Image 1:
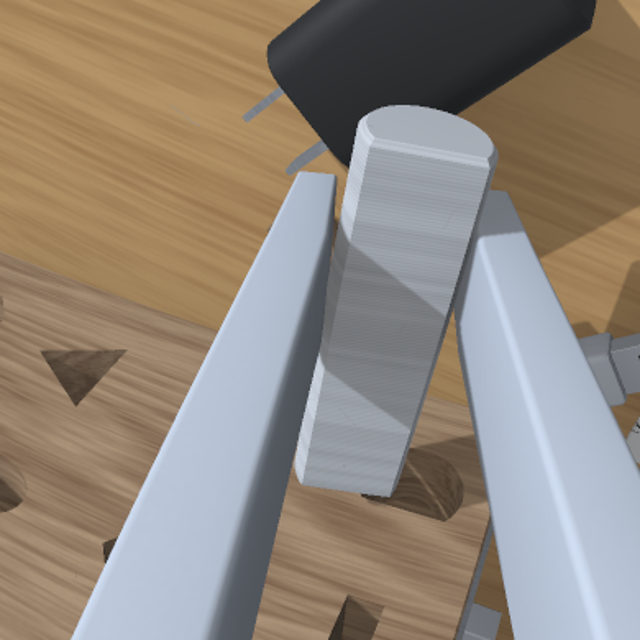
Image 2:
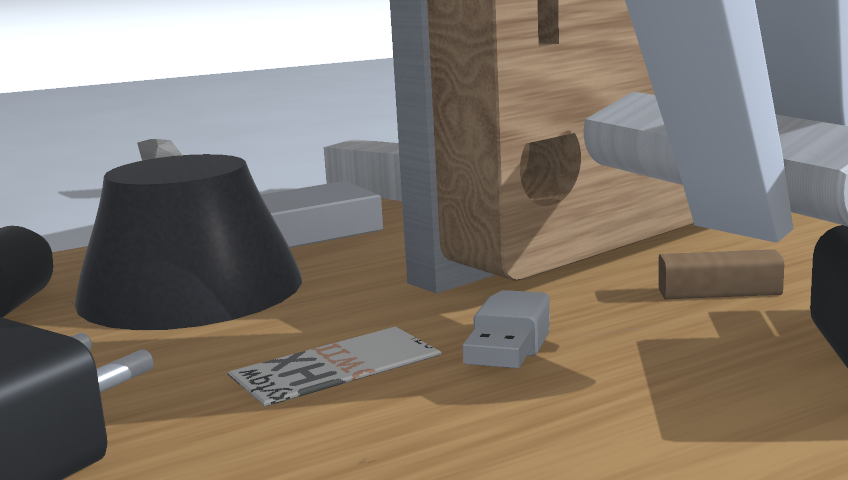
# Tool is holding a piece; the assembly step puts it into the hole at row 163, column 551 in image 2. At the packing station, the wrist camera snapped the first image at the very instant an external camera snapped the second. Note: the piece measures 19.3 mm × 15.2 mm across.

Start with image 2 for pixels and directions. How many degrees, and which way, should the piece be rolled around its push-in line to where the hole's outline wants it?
17° clockwise.
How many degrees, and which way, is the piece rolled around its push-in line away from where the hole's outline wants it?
17° counterclockwise.
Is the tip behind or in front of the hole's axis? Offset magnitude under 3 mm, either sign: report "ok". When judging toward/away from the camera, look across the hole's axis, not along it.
Behind
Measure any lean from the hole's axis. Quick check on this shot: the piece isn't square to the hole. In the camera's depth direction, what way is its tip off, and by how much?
Away from the camera, 4°
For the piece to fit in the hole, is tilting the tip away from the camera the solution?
No
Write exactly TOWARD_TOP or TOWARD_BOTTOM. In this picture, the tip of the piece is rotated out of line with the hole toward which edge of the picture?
TOWARD_TOP
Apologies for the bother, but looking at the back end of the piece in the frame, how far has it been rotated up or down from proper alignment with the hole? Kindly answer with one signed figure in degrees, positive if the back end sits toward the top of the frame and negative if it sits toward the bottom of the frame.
-3°
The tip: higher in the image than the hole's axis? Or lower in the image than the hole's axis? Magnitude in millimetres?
Higher, 11.2 mm
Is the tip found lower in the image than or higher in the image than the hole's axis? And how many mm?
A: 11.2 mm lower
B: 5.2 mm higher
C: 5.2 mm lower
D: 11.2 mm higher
D
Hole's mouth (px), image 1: [411, 486]
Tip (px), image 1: [346, 471]
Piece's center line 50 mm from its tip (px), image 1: [401, 251]
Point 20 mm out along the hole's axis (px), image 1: [425, 418]
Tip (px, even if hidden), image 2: [611, 125]
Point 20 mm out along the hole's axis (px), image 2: [614, 175]
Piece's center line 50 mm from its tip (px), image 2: [786, 161]
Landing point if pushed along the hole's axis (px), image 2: [583, 121]
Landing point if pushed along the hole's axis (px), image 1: [343, 500]
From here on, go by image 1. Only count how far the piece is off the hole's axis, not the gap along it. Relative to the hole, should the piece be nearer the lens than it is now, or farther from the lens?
Farther
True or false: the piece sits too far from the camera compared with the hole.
False
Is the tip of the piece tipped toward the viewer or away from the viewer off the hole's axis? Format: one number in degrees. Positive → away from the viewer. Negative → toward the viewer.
-1
